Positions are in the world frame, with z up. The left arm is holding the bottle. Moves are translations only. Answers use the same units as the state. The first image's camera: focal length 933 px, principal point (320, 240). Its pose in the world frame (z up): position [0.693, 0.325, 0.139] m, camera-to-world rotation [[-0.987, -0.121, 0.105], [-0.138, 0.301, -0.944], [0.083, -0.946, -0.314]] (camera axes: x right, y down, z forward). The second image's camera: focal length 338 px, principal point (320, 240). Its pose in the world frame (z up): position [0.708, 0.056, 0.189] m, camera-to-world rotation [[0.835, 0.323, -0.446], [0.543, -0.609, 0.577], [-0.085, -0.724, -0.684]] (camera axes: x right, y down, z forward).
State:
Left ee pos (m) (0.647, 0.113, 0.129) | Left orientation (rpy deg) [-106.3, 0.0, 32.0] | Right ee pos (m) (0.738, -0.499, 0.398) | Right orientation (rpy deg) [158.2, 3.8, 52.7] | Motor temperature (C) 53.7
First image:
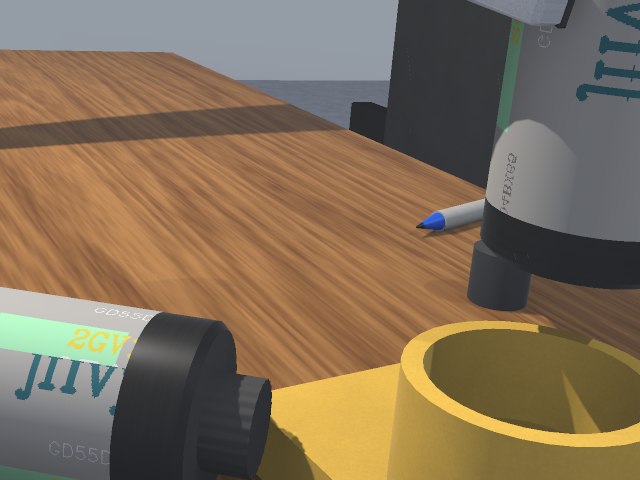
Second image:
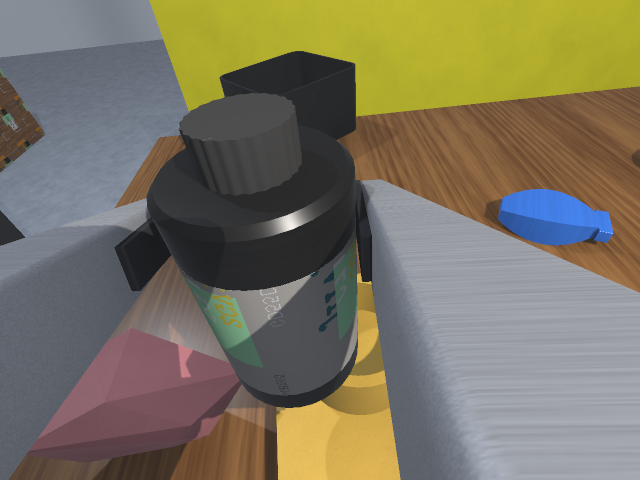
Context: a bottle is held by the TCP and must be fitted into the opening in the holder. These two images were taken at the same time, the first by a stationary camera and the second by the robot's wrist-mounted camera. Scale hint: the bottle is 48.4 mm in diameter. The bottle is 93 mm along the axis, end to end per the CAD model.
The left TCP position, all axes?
(0.647, 0.113, 0.129)
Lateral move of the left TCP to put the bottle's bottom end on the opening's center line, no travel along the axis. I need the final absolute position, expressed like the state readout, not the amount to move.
(0.657, 0.144, 0.129)
